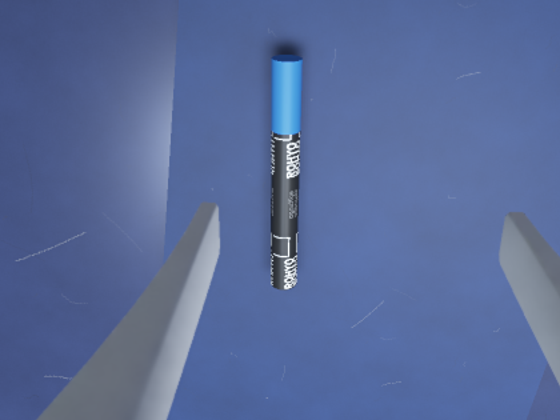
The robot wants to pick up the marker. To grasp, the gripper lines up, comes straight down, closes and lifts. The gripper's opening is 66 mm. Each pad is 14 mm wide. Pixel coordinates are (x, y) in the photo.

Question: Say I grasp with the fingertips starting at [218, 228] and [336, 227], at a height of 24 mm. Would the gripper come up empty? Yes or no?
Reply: Yes
